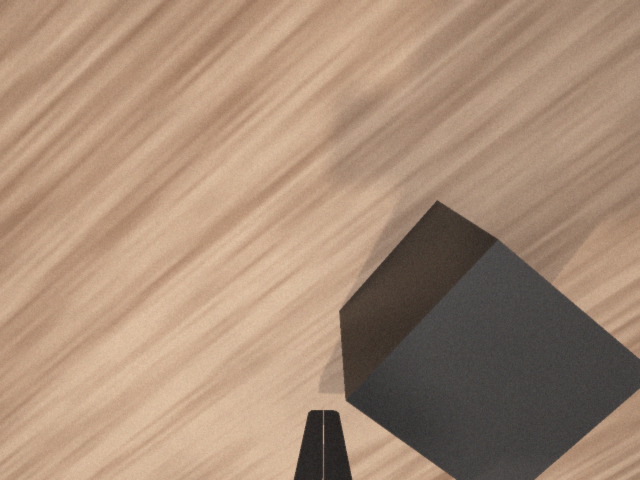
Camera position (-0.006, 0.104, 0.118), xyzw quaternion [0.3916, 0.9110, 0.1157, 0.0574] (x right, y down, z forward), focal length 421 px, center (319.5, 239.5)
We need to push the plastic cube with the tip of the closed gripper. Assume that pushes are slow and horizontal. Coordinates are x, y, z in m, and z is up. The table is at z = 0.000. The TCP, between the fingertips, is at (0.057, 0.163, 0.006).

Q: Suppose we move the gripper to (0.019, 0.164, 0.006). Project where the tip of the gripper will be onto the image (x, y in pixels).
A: (413, 337)

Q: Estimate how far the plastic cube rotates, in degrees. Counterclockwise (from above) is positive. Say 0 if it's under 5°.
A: 0
